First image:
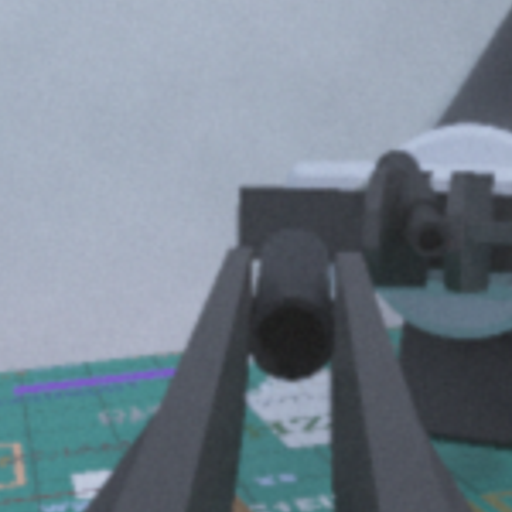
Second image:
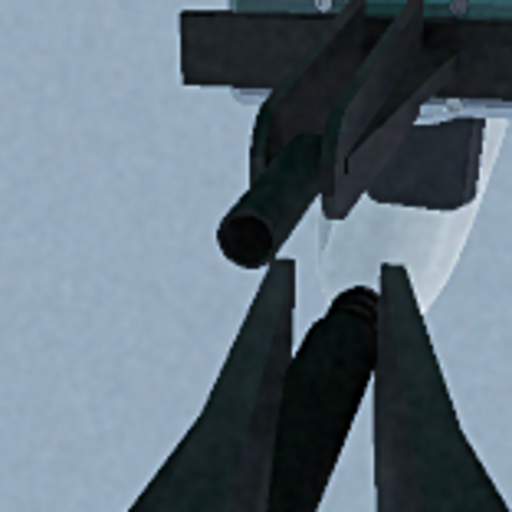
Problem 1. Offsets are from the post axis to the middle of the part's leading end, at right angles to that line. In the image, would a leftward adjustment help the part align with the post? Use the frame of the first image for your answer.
No
